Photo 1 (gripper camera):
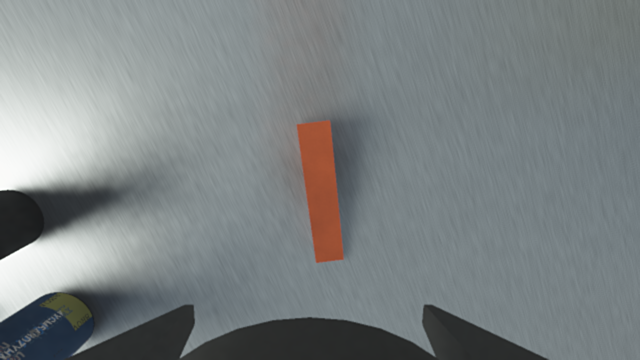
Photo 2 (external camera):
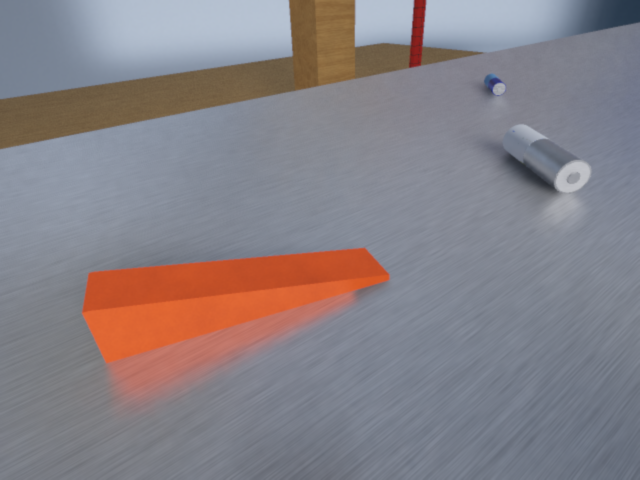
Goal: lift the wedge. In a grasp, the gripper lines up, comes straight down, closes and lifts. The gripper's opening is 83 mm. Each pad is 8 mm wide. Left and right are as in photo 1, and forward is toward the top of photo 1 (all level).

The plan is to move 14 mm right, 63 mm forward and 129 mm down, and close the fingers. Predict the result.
It's held firmly, and lifts cleanly.

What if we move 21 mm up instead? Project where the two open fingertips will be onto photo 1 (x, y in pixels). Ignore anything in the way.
(168, 358) and (449, 357)

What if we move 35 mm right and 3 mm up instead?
(292, 317) and (522, 317)

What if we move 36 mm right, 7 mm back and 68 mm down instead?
(300, 251) and (439, 252)

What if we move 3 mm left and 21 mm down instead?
(205, 283) and (397, 283)
